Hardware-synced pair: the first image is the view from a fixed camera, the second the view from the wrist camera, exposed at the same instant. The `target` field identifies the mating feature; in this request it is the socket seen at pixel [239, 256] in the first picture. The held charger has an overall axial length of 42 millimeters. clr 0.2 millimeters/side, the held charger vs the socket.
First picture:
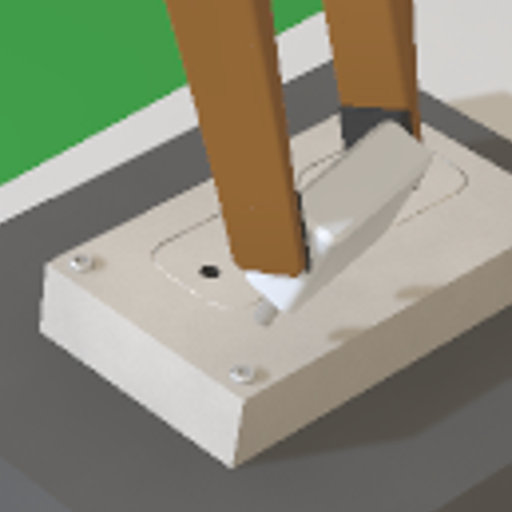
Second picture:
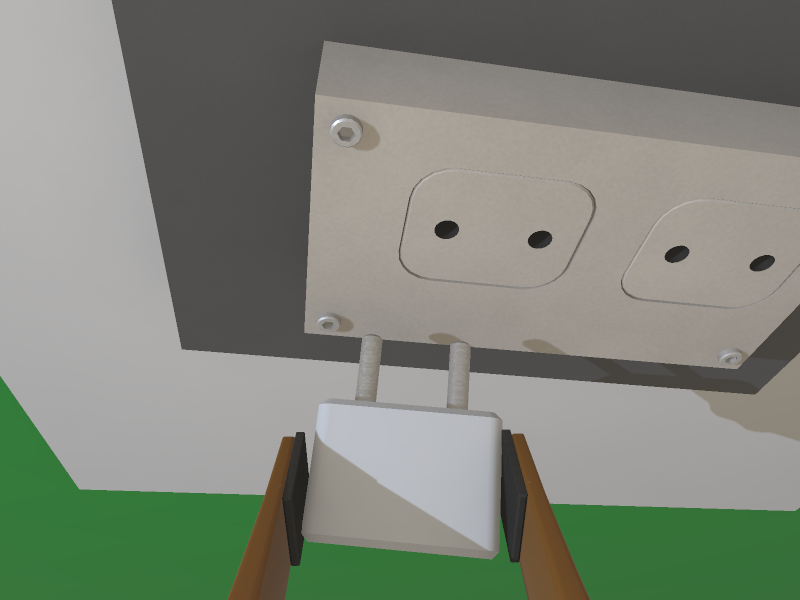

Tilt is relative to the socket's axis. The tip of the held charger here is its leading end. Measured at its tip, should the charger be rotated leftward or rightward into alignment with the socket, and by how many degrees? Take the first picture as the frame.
Rightward, 14°
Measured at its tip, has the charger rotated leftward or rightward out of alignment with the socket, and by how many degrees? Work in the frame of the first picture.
Leftward, 14°
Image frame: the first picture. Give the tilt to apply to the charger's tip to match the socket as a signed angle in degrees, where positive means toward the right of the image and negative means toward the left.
+14°
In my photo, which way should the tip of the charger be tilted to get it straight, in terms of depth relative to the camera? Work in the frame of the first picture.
Toward the camera
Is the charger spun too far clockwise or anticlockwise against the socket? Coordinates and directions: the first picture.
anticlockwise
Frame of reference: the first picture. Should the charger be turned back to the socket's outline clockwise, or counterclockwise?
clockwise
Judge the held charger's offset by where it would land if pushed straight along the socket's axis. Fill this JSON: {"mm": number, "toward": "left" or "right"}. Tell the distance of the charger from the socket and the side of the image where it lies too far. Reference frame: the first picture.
{"mm": 12.0, "toward": "right"}
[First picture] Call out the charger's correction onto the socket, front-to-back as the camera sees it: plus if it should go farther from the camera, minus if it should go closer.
+24.1 mm
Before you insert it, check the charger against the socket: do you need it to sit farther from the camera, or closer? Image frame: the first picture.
Farther
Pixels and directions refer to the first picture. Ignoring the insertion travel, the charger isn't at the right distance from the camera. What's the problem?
It's too close to the camera.
